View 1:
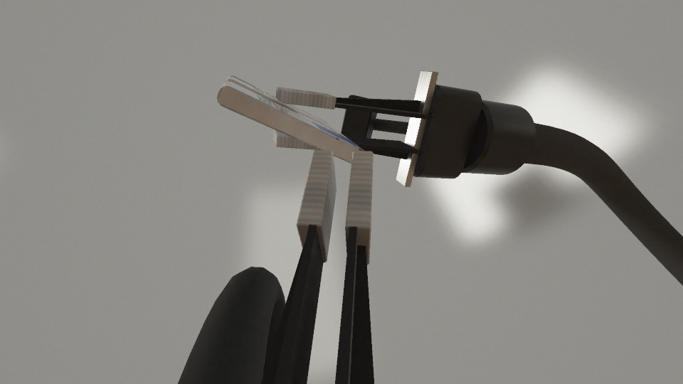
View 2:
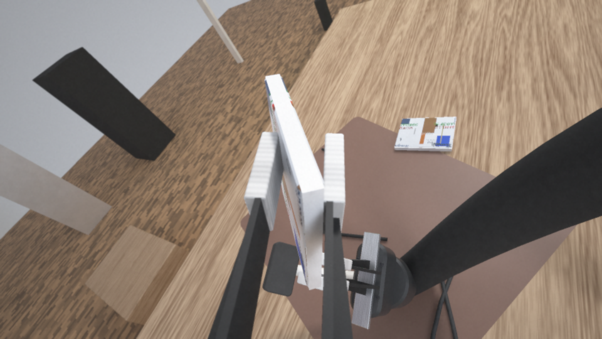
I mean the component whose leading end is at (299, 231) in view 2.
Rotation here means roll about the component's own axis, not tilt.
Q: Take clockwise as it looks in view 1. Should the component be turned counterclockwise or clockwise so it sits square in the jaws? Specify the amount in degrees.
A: Counterclockwise, 19°
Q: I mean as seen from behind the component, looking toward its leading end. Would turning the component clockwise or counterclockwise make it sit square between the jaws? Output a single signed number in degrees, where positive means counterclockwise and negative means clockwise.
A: -19
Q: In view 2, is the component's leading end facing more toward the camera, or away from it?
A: Away
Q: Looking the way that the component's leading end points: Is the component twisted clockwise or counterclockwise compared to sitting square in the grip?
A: Counterclockwise
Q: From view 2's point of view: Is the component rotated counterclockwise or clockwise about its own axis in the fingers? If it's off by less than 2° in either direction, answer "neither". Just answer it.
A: Counterclockwise
